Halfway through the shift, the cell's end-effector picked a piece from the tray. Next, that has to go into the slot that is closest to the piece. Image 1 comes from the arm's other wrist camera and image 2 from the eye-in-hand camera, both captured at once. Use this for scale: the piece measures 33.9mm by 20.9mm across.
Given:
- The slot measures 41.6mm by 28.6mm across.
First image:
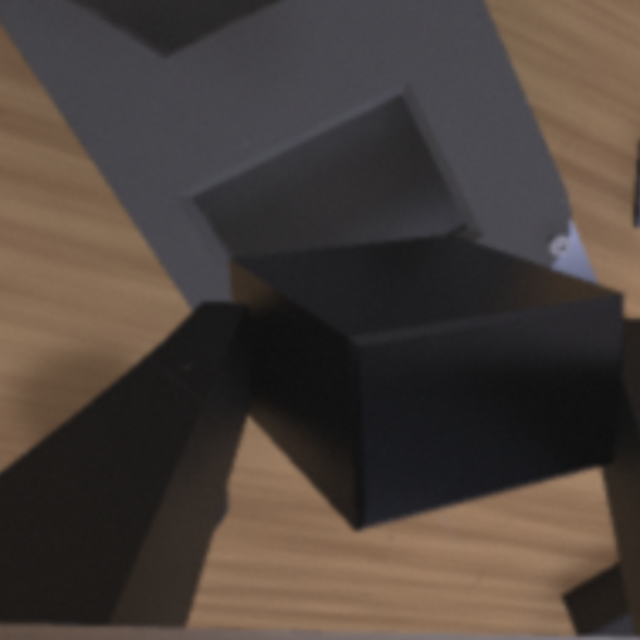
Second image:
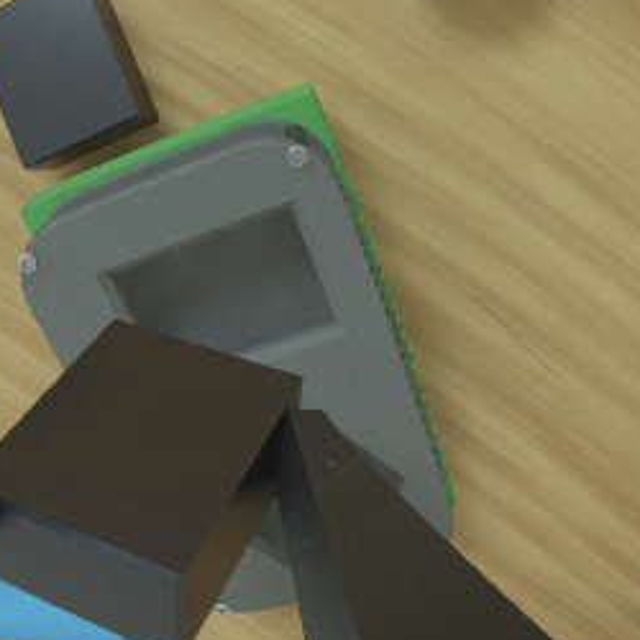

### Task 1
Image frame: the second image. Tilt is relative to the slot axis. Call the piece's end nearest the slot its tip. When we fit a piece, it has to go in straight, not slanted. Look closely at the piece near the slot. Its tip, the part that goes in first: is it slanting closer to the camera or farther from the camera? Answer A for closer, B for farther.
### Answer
A
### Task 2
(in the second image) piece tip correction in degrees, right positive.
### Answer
-19
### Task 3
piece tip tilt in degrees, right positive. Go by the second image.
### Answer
19
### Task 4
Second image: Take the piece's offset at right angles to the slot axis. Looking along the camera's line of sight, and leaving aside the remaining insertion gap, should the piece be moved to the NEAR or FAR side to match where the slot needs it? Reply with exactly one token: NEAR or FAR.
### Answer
FAR
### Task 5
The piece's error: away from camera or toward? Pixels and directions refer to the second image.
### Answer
Toward the camera.
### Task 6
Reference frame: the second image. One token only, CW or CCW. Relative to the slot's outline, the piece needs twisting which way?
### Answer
CCW
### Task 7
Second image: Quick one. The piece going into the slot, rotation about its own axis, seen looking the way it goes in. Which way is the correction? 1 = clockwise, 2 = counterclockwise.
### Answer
2
